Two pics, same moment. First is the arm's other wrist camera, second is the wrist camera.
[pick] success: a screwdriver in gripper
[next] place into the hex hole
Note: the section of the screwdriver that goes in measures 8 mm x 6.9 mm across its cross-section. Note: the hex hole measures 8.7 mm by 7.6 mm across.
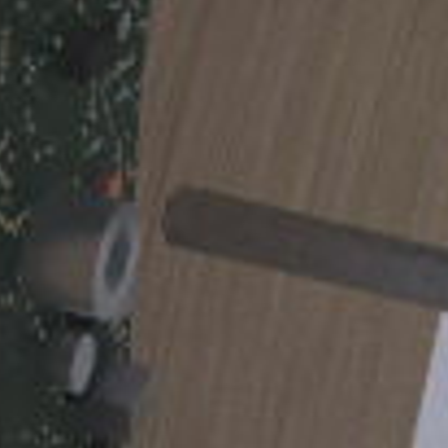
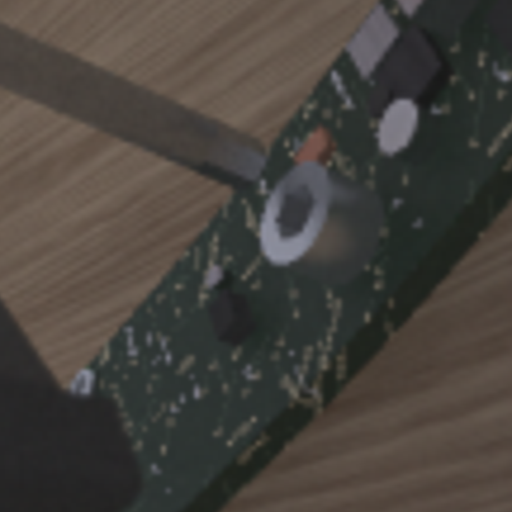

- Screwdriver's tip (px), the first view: [171, 213]
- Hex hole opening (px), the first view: [117, 260]
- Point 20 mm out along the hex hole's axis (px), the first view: [260, 295]
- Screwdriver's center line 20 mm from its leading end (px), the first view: [310, 246]
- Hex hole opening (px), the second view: [294, 212]
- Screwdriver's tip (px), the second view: [252, 166]
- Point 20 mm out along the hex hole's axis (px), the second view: [185, 164]
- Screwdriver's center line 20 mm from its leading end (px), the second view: [144, 118]
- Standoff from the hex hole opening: 3.0 mm
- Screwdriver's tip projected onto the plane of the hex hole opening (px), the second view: [267, 173]
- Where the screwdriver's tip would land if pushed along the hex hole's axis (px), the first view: [151, 208]
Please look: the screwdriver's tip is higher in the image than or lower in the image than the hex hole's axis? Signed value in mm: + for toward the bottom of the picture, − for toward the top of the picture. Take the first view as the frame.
-7.2
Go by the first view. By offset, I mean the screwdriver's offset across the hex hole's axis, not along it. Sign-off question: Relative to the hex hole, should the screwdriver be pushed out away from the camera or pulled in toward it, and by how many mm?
In toward the camera, 8.3 mm
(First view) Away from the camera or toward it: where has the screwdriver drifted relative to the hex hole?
Away from it
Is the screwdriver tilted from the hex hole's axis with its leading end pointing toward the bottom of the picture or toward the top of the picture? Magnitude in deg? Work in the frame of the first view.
0.0°
